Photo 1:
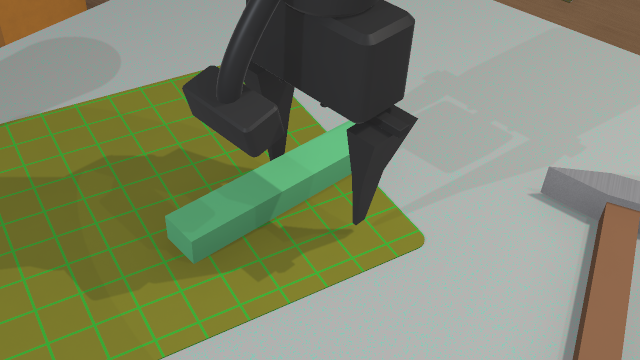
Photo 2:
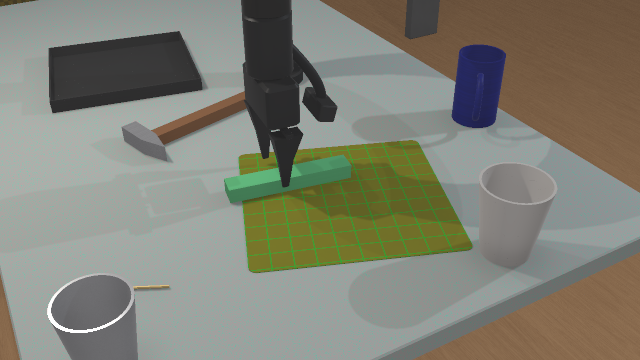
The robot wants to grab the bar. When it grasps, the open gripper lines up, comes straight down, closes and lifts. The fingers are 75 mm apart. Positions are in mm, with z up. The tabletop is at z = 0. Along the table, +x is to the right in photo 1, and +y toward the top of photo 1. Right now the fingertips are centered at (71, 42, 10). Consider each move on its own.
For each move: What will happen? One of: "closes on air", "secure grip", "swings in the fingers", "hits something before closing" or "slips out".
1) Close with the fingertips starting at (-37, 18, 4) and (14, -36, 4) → secure grip
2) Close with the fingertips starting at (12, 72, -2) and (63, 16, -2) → hits something before closing
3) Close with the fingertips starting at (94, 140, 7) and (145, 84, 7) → closes on air
